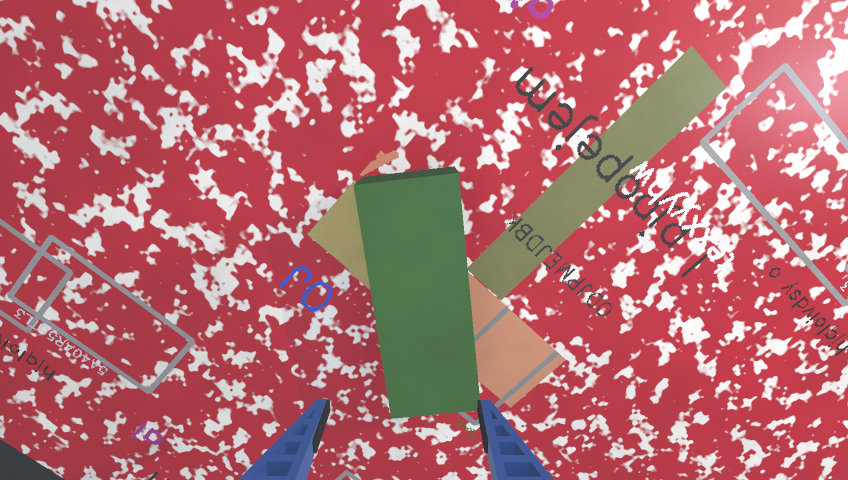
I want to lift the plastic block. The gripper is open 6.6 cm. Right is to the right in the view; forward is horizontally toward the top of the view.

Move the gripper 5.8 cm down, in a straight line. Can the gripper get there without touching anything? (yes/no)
no

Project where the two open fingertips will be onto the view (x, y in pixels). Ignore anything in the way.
(352, 340) and (465, 340)

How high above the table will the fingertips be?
-0.1 cm
